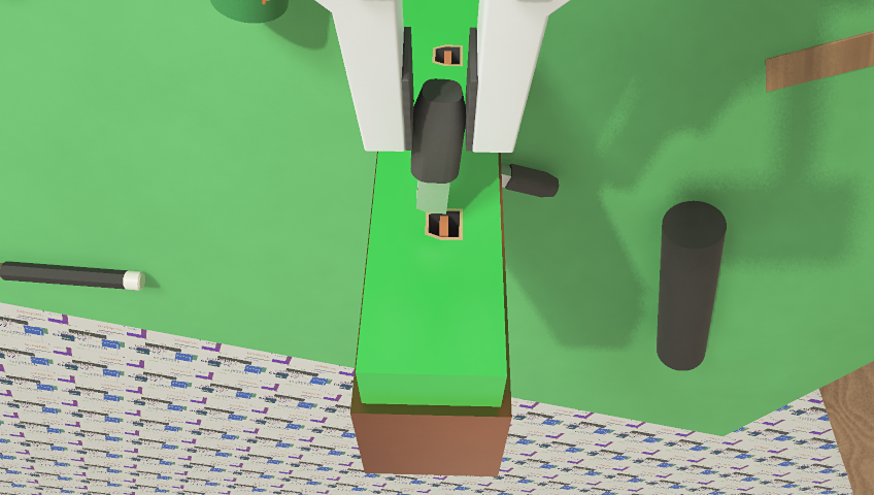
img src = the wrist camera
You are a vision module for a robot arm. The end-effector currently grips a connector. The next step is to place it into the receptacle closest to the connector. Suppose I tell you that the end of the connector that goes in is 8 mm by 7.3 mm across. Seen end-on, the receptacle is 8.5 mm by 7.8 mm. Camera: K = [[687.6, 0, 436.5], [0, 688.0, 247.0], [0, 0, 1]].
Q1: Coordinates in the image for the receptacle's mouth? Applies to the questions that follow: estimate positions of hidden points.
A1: (444, 223)
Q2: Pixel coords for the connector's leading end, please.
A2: (431, 201)
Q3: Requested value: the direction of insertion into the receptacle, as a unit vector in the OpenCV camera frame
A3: [-0.01, 0.59, 0.81]
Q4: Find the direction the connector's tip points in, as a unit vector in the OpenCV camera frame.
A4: [-0.07, 0.59, 0.81]
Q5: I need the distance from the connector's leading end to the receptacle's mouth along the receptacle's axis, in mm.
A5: 7
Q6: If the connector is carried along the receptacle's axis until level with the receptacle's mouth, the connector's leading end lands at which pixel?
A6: (431, 218)
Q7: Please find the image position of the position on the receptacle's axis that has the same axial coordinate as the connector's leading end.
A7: (444, 206)
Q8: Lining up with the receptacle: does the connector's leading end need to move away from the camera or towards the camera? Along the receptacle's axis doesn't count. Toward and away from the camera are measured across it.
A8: Towards
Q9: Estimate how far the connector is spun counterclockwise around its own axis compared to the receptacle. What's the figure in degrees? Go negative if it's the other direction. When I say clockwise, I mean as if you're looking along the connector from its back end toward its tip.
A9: +1
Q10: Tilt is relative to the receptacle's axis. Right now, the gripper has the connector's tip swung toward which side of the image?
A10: Left
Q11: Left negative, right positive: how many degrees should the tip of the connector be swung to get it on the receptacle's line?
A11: 4°
